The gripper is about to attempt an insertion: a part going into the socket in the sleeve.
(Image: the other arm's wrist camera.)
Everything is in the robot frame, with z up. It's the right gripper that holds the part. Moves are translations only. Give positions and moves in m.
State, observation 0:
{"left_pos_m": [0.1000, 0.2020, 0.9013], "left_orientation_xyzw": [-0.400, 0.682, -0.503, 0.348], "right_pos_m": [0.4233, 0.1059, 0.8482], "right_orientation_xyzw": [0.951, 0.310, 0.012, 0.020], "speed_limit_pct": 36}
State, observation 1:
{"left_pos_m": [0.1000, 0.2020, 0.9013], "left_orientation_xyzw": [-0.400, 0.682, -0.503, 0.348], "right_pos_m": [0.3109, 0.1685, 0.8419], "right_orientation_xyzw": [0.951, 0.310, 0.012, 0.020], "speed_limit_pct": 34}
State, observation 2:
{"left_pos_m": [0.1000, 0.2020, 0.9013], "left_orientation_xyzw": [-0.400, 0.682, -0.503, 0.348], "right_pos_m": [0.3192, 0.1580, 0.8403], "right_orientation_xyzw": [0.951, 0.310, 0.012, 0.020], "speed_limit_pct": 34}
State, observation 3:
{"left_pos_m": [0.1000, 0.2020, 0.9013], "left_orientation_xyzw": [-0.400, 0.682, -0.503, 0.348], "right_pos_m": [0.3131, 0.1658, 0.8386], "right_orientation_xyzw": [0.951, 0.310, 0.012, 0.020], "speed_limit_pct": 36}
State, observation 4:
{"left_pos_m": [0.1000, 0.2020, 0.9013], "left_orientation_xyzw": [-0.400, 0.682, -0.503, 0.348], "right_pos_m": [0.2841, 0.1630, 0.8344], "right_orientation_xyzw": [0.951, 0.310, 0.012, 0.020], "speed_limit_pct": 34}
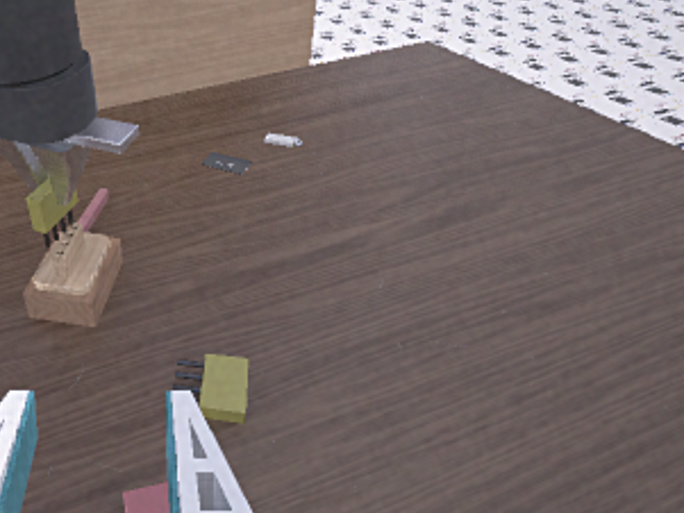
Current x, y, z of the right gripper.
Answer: [0.2841, 0.1630, 0.8344]
